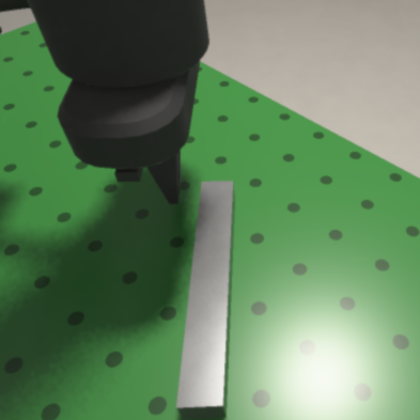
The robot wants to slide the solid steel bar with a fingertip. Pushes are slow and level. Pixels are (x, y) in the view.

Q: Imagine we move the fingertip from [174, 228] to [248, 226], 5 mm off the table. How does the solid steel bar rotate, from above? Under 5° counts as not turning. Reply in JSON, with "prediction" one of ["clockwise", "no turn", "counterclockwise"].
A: {"prediction": "clockwise"}
